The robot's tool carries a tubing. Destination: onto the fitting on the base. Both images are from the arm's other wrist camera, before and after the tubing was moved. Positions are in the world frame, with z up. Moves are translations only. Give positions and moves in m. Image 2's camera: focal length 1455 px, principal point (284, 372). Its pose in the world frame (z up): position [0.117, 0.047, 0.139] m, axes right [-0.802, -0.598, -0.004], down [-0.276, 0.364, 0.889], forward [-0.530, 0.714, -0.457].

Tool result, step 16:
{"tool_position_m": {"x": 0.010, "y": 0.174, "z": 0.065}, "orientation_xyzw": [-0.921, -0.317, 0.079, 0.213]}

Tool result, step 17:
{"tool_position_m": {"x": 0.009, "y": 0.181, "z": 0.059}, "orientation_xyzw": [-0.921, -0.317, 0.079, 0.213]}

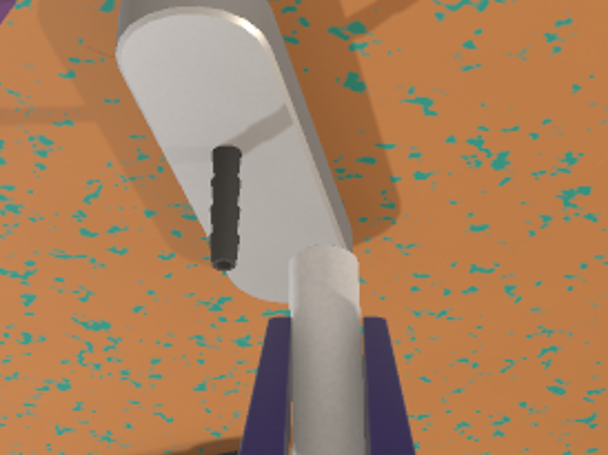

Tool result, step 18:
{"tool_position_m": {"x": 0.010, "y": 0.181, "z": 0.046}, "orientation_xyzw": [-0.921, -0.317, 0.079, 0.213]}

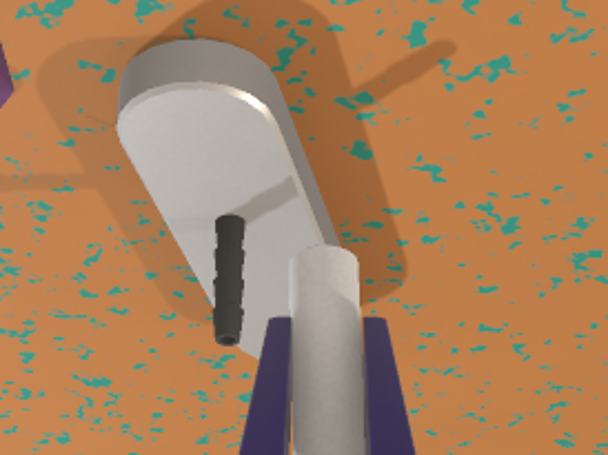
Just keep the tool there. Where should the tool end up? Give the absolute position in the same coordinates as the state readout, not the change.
{"x": 0.010, "y": 0.181, "z": 0.046}
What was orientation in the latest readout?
[-0.921, -0.317, 0.079, 0.213]
